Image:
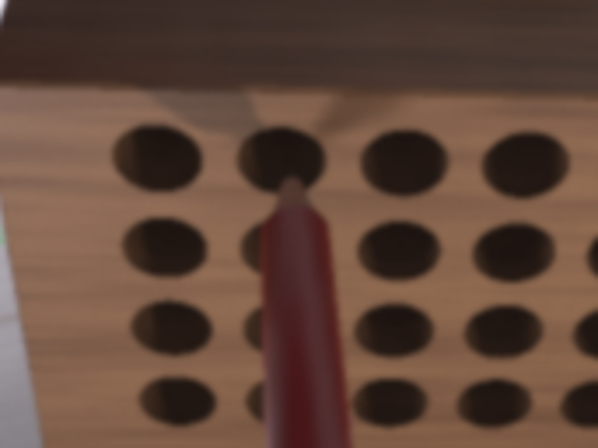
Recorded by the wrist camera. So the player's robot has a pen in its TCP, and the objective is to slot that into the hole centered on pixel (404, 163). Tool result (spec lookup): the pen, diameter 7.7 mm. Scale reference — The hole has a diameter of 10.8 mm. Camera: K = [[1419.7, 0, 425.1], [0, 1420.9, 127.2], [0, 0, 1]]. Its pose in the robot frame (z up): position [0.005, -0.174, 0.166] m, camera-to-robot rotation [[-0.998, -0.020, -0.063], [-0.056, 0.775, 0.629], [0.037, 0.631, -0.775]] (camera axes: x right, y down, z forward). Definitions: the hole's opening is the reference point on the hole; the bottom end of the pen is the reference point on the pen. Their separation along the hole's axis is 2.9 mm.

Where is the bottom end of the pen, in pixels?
[291, 172]
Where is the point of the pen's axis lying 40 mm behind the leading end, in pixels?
[305, 388]
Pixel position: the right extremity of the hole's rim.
[449, 163]
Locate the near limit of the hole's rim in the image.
[405, 128]
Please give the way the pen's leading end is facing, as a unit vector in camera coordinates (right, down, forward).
[-0.12, -0.47, 0.87]
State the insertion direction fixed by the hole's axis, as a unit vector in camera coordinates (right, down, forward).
[-0.04, -0.63, 0.77]
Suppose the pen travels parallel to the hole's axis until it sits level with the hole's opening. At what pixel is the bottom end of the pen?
[292, 156]
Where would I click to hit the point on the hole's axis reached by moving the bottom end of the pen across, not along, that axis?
[405, 179]
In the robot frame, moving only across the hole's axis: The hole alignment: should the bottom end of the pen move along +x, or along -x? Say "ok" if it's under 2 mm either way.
-x
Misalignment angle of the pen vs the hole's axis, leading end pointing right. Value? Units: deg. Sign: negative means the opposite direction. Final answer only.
-4.2
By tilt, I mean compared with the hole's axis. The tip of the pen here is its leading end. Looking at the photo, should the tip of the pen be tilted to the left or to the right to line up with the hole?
To the right.
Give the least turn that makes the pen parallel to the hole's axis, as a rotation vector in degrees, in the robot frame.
[-11, 4, 0]
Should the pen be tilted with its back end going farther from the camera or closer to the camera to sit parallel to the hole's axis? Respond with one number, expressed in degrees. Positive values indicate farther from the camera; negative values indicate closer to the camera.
10.9
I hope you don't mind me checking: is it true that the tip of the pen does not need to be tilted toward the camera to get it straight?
No
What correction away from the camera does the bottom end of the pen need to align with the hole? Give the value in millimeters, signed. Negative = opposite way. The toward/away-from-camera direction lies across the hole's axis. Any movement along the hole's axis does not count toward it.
1
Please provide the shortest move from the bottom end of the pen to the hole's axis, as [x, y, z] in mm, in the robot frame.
[-13.4, 0.8, 0.0]
